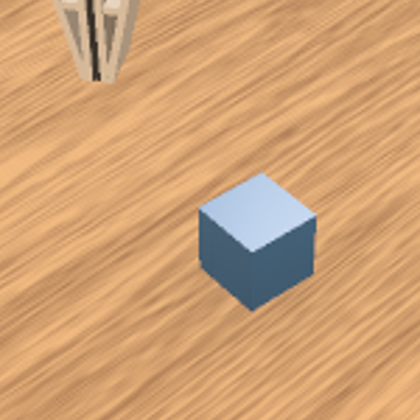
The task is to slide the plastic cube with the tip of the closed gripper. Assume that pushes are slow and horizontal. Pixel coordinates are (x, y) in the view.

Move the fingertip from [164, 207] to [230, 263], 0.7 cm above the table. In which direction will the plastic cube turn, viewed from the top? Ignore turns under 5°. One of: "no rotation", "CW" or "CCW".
CCW
